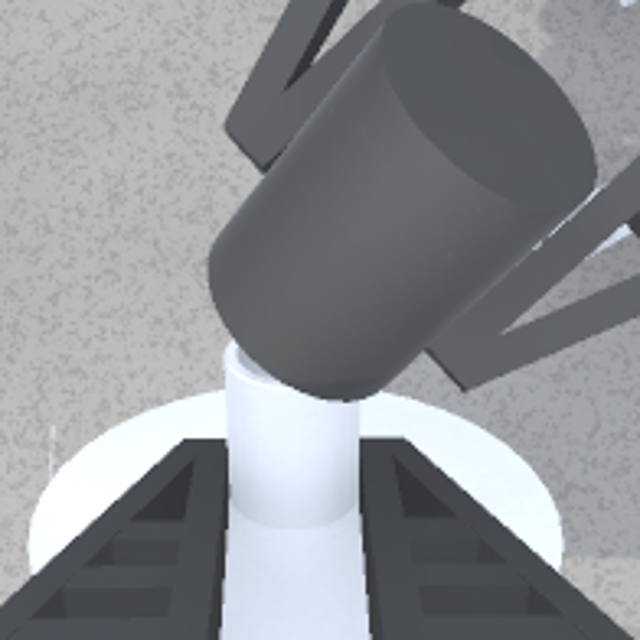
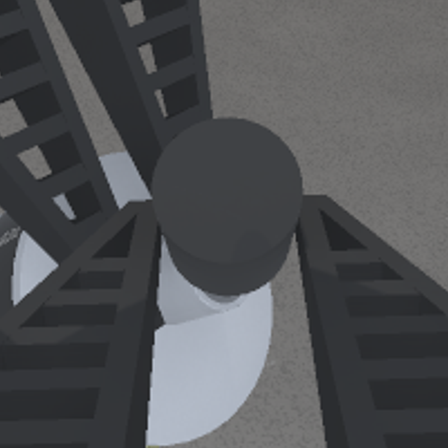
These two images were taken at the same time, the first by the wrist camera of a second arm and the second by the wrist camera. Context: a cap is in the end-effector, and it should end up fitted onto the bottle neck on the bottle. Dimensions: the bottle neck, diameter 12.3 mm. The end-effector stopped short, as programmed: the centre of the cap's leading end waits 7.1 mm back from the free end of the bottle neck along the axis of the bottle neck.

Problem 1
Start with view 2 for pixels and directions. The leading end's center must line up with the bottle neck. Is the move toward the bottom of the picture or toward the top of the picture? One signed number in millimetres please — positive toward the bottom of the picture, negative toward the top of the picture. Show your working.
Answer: Leading end at (228, 234), bottle neck at (221, 271)
Gap along the axis ≈ 7.1 mm
Pushed straight on, it lands at (201, 245)
Its miss has a component of 31.6 px toward the top of the picture
Scale that way ≈ 6.43 px/mm
Offset = 31.6 / 6.43 = 4.9 mm
Answer: +4.9
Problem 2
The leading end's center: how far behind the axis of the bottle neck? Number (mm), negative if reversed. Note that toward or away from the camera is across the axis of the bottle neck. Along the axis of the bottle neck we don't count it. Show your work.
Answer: View 2: leading end at (228, 234), bottle neck at (221, 271)
View 1: leading end at (304, 308), bottle neck at (292, 352)
Let g be the gap along the axis, d the offset away from view 2's camera, and s the offset downward in view 2
s ≈ -4.9 mm
In view 2 it looks 2.7 mm out along the axis: 0.62 g + 0.78 d + 0.02 s = 2.7
In view 1 it looks 3.6 mm out along the axis: 0.87 g + 0.1 d + 0.48 s = 3.6
Solving: g = 7.1 mm, d = -2.0 mm
Answer: -2.0
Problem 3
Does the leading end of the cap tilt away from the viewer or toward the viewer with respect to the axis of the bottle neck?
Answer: away
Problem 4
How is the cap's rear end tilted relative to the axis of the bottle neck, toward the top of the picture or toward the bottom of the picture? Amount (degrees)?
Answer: up, 12 degrees
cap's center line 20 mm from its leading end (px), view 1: (451, 149)
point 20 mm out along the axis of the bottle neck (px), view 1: (290, 135)
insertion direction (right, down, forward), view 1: [0.02, 0.83, 0.55]
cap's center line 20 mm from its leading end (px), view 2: (227, 199)
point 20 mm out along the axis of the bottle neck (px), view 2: (306, 243)
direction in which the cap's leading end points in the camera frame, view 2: [0.02, 0.27, 0.96]
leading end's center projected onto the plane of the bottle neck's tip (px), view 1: (305, 382)
